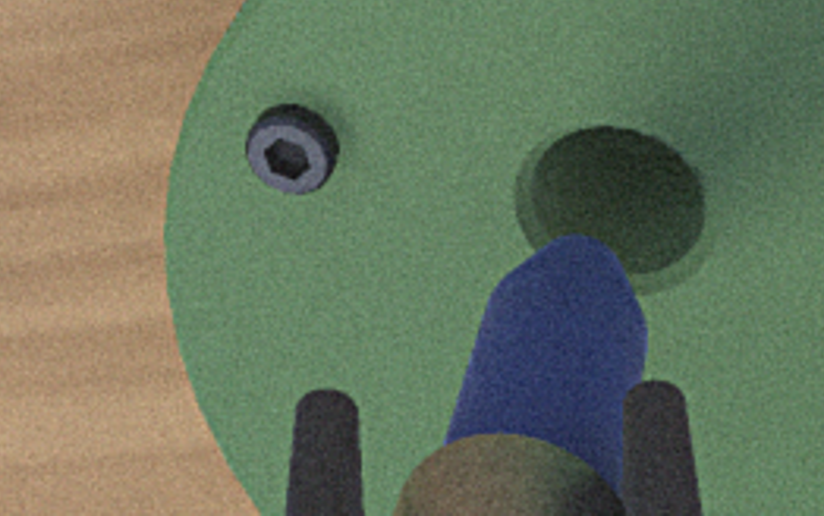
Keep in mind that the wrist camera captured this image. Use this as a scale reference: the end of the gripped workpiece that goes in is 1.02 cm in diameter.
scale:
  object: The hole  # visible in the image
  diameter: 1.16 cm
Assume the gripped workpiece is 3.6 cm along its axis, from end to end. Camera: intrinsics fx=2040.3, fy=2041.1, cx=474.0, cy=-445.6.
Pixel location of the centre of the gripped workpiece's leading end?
(579, 275)
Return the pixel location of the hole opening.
(615, 210)
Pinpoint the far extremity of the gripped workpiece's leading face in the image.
(569, 313)
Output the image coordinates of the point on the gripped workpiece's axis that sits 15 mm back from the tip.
(543, 423)
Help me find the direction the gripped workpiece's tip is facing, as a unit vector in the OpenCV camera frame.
[0.19, -0.23, 0.96]
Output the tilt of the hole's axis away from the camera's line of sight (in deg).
39
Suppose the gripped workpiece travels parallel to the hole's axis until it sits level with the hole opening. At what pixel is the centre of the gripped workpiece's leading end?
(588, 240)
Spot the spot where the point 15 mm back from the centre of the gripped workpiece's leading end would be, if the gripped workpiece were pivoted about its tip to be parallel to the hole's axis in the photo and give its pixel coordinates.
(532, 448)
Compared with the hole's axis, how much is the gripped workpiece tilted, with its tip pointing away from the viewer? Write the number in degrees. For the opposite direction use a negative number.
7
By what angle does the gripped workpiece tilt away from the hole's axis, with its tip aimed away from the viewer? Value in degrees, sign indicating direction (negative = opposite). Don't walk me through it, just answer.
7
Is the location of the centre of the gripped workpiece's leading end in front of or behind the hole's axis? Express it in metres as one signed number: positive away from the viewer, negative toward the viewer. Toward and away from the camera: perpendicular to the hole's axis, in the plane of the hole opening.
0.003
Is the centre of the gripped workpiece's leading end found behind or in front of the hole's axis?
Behind
